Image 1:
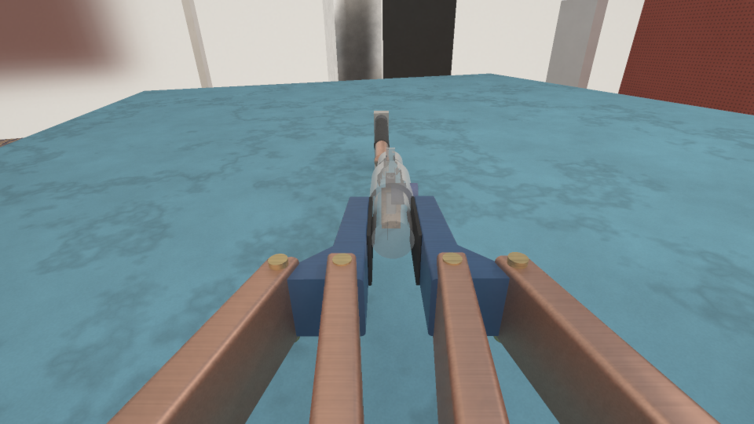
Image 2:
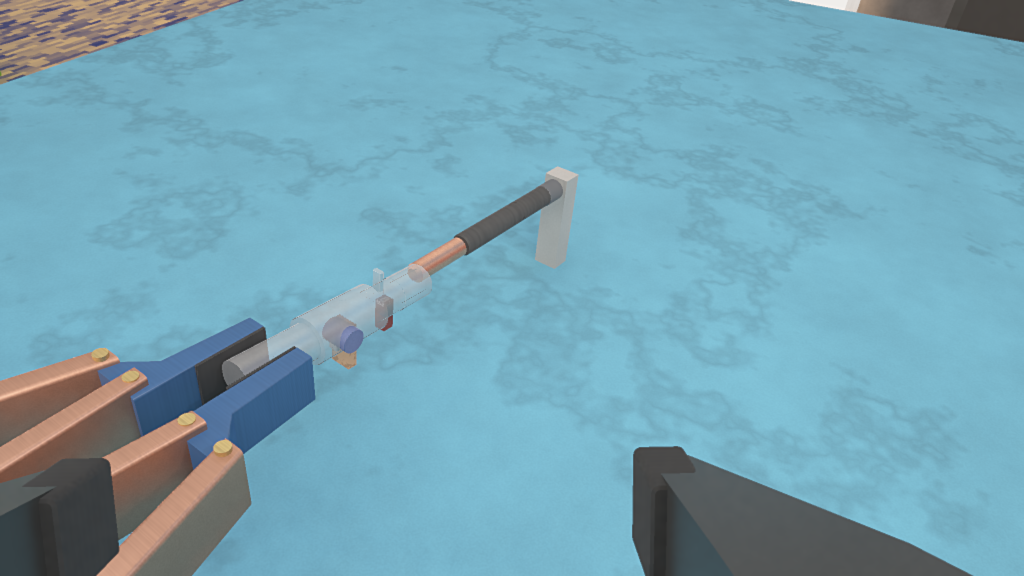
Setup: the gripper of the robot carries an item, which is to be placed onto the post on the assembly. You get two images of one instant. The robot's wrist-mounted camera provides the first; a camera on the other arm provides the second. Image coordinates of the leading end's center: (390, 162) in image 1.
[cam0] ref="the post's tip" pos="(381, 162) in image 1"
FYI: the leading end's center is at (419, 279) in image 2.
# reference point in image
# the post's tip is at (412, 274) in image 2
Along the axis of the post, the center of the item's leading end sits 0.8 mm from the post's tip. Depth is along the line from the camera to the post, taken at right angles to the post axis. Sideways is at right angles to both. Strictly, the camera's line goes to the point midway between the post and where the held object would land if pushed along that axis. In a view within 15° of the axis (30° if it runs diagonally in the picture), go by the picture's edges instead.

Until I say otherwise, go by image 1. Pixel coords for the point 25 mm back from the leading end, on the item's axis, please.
(390, 178)
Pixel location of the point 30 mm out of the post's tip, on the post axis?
(382, 184)
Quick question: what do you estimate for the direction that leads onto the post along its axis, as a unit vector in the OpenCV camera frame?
[0.02, -0.44, 0.90]
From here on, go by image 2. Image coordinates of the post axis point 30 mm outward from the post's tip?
(355, 309)
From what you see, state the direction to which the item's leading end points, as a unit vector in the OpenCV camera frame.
[0.59, -0.38, 0.71]
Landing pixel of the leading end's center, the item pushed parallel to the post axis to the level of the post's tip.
(421, 278)
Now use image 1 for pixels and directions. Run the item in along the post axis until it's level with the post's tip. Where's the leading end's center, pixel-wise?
(390, 162)
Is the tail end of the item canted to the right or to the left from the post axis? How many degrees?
0.8 degrees left
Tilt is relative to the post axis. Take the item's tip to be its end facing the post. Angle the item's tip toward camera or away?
toward
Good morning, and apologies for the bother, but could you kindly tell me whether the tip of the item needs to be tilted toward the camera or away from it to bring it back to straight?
Toward
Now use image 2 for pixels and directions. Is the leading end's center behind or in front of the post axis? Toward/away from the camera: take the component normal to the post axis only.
In front
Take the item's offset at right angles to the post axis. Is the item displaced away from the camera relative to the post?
No
